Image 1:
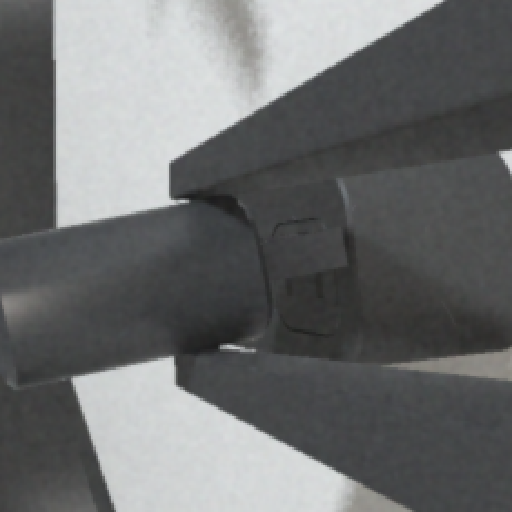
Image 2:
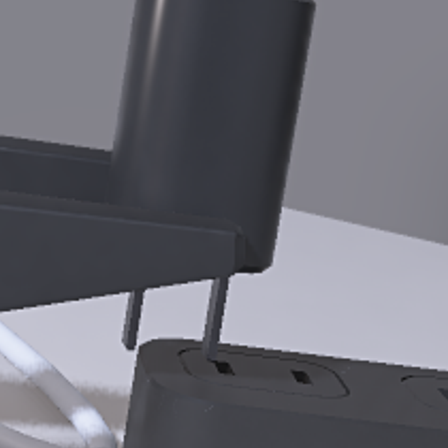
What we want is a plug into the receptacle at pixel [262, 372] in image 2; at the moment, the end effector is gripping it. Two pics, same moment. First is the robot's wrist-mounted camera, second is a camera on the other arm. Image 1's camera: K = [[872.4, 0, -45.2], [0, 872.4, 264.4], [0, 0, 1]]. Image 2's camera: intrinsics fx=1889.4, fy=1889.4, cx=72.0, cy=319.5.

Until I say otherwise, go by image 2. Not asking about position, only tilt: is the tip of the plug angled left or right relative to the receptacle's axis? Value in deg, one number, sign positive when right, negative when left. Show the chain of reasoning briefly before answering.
Tip at (168, 353)
50 mm back along its center line: (219, 32)
If it were straight, that would be at (219, 33)
The difference has a component of 0.7 px left
At about 6.64 px/mm, that's 0.7 / 6.64 = 0.1 mm
Its back end leans asin(0.1 / 50) = 0° that way
So: 0

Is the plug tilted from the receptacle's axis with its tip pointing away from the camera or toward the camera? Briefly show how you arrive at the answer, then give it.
If it were straight, the plug would be seen about 75° from end-on
It's seen about 81° from end-on
Its back end leans 81 - 75 = 6° away from the camera, so its tip points toward the camera
So: toward

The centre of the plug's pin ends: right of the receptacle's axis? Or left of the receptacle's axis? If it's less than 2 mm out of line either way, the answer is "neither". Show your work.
Tip at (168, 353), receptacle at (262, 372)
Gap along the axis ≈ 2.7 mm
Pushed straight in, it lands at (165, 369)
Its miss has a component of 96.7 px left
Scale that way ≈ 6.34 px/mm
Offset = 96.7 / 6.34 = 15.3 mm
So: left

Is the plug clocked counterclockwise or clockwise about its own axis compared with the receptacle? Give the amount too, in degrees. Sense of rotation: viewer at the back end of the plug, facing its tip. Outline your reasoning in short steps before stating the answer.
Across its tip, its midline runs from (123, 347) to (212, 359)
Matched to the receptacle, that would run from (123, 347) to (212, 359)
So it's rolled about 0°
So: 0 degrees

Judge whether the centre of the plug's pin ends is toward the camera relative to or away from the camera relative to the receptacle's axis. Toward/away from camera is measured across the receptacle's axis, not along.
toward
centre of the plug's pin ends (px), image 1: (326, 247)
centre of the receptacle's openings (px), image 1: (302, 277)
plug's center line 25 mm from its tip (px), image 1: (181, 277)
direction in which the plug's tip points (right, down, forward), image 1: [0.98, -0.20, 0.03]
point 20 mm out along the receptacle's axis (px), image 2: (284, 251)
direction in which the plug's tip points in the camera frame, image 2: [-0.15, 0.98, 0.15]
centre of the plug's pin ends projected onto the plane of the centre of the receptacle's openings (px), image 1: (342, 245)
